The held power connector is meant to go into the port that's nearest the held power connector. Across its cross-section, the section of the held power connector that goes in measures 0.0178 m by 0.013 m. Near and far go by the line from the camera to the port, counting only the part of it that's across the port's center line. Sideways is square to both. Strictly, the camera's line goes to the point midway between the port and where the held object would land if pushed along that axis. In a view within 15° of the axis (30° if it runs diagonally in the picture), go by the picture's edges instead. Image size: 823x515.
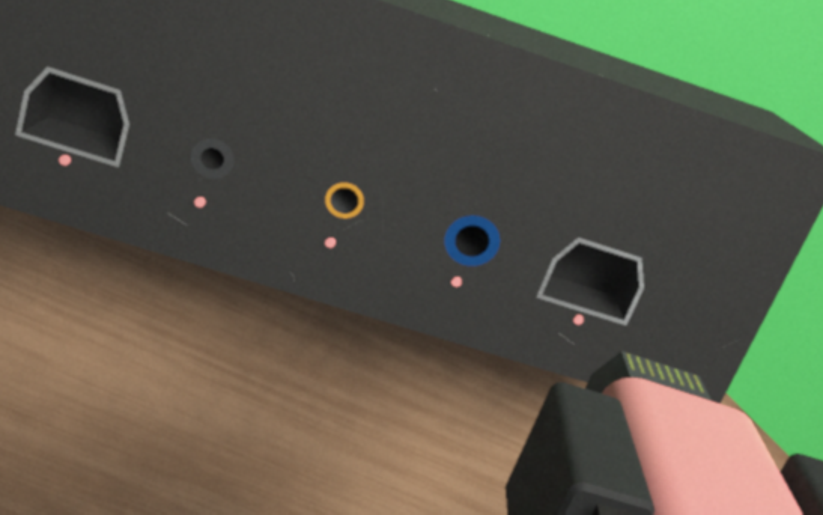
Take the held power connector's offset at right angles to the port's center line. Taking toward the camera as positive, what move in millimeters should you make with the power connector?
-4.0 mm

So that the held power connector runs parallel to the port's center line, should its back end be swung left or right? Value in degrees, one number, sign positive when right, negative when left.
1.2

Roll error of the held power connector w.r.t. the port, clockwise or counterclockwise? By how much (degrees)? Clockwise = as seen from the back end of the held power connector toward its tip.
0.0 degrees

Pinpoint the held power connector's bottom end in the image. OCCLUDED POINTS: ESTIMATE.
[642, 397]

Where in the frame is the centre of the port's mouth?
[595, 279]

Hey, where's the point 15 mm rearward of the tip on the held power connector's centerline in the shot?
[672, 481]

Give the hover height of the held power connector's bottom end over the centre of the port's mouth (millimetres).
38.3 mm

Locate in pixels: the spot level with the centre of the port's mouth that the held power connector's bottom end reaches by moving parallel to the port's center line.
[591, 263]

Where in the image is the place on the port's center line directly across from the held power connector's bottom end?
[648, 419]
